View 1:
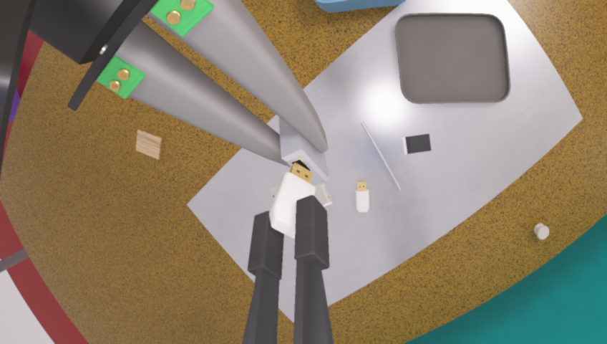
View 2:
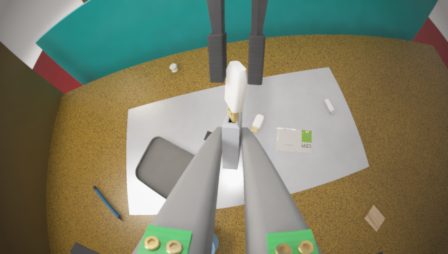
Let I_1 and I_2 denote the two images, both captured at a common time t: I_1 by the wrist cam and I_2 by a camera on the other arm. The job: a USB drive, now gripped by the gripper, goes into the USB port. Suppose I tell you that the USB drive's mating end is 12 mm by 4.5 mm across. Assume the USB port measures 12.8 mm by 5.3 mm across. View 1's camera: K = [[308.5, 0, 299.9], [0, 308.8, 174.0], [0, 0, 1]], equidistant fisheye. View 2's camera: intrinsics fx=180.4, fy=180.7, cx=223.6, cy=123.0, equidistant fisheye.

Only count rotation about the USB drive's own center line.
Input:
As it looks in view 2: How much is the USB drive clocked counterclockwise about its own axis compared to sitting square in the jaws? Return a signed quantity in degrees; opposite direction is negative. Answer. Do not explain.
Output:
29

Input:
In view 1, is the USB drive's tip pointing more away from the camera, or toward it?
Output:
Away
